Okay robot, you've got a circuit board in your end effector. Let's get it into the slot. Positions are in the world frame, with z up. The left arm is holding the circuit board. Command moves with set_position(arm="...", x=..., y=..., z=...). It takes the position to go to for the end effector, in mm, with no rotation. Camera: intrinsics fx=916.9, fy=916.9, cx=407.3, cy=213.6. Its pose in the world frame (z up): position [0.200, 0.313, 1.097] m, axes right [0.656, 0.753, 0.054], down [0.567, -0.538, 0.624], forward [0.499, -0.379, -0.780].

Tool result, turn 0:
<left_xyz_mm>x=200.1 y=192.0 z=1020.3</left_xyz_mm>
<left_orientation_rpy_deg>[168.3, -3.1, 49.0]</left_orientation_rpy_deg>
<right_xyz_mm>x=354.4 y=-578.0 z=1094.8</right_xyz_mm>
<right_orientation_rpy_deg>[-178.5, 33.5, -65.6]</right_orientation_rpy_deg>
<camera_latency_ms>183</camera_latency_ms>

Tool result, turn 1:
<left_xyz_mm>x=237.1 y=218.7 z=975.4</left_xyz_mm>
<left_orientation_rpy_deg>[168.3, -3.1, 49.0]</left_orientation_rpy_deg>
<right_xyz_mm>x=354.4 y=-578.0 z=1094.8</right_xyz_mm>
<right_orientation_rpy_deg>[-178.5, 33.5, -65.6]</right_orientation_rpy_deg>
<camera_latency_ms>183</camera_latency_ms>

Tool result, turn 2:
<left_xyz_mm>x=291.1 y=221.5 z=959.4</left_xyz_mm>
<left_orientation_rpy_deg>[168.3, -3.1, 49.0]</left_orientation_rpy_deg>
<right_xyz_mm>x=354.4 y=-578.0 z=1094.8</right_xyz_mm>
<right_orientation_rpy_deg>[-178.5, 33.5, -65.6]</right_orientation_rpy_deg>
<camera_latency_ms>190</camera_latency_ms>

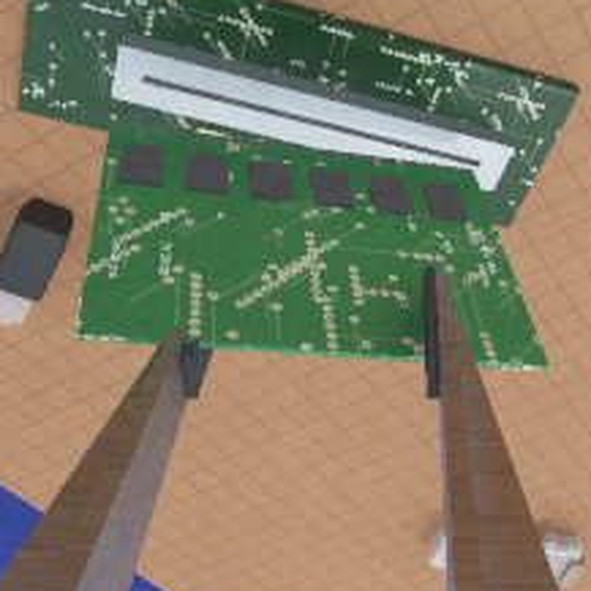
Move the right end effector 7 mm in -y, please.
set_position(arm="right", x=354.4, y=-585.0, z=1094.8)
